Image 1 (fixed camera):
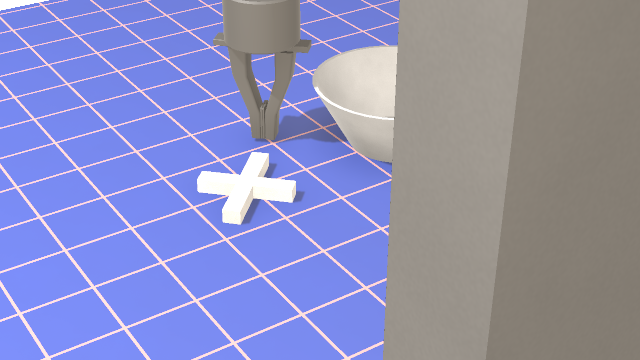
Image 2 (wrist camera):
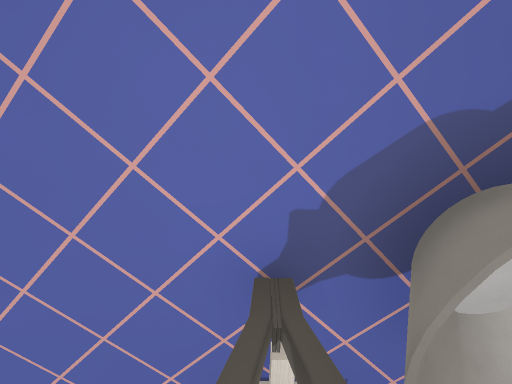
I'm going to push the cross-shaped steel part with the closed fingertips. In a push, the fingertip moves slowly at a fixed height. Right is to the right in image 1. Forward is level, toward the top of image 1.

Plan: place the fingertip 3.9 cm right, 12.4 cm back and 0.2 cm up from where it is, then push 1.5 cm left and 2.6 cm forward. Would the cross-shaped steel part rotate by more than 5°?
Yes.
